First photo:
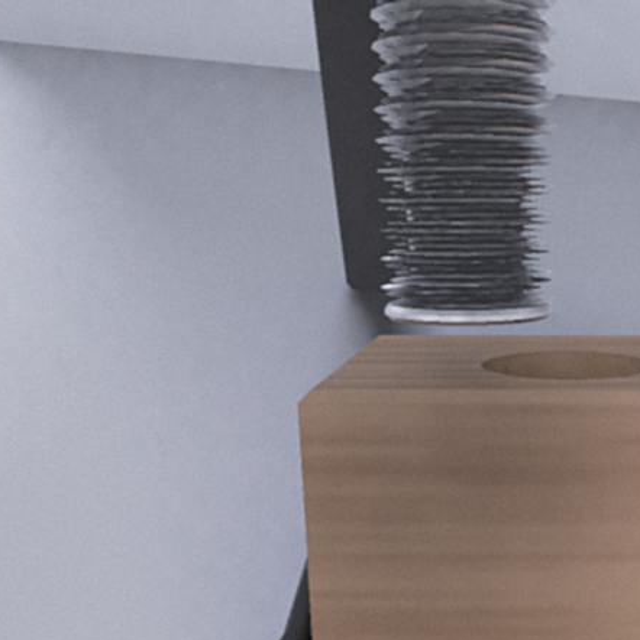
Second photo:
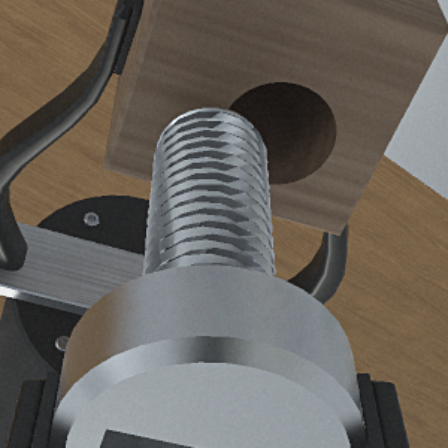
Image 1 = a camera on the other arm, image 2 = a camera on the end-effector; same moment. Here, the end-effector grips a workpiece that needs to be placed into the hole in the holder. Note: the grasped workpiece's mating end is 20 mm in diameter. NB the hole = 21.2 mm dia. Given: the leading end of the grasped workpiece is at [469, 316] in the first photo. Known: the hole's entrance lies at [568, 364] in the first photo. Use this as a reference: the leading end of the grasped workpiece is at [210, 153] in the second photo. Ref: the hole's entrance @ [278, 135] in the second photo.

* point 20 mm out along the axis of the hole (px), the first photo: [569, 194]
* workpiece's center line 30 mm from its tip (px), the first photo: [464, 37]
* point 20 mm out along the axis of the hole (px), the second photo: [284, 197]
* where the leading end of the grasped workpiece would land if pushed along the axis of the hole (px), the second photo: [210, 135]
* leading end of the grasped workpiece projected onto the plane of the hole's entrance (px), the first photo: [470, 369]

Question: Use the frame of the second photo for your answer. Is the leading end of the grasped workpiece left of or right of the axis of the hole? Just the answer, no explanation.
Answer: left

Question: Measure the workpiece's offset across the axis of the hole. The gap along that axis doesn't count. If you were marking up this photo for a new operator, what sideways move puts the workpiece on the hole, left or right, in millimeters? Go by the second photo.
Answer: Right, 12.3 mm

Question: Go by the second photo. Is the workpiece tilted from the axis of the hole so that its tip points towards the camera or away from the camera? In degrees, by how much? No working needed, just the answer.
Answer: 0.0°
